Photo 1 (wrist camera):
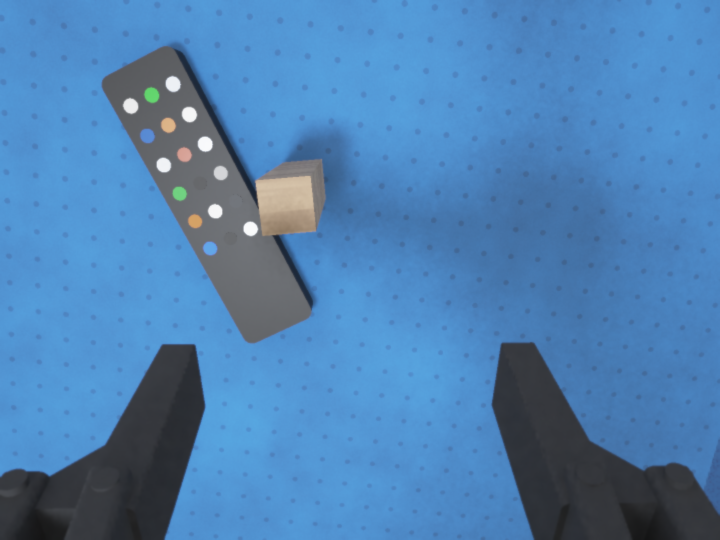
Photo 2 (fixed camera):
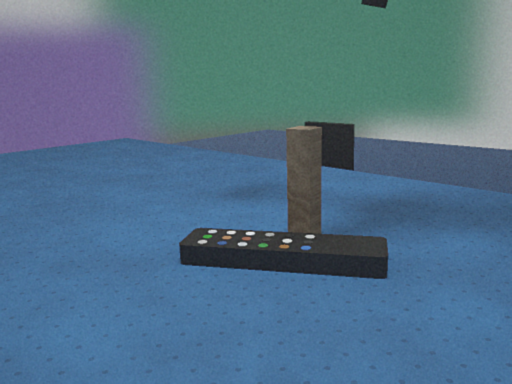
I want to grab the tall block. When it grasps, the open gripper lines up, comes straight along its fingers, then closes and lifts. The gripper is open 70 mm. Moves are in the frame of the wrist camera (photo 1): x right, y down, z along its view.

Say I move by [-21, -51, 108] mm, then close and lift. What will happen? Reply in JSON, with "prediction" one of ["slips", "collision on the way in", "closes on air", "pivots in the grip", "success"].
{"prediction": "success"}
